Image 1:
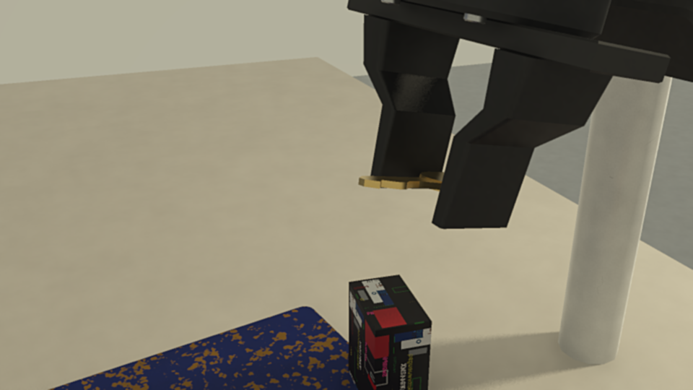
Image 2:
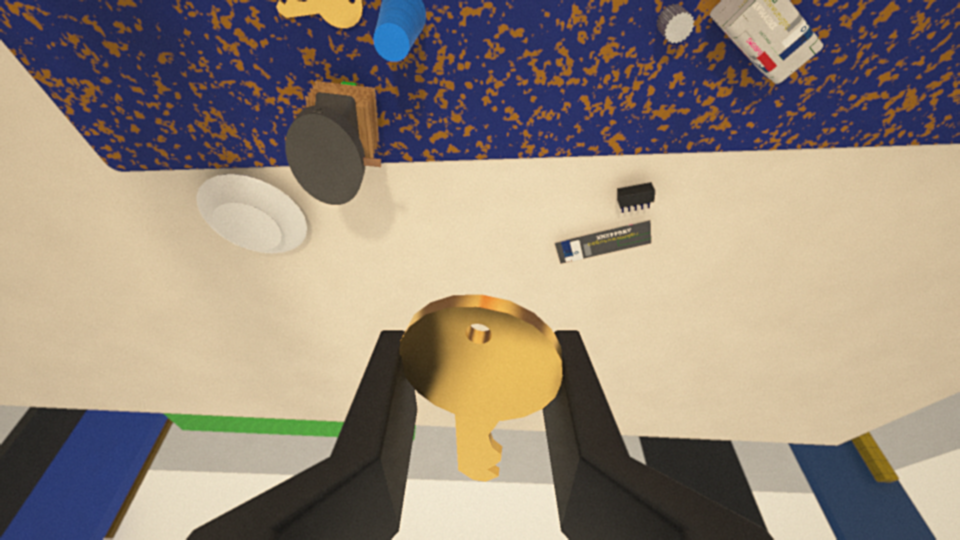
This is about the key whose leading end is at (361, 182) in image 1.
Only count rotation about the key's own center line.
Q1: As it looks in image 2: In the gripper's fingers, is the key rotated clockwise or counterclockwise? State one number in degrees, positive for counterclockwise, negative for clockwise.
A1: -9

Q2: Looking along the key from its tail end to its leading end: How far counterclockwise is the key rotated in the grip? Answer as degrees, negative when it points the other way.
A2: -9

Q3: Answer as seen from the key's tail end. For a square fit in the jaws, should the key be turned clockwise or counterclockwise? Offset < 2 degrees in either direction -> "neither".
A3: counterclockwise
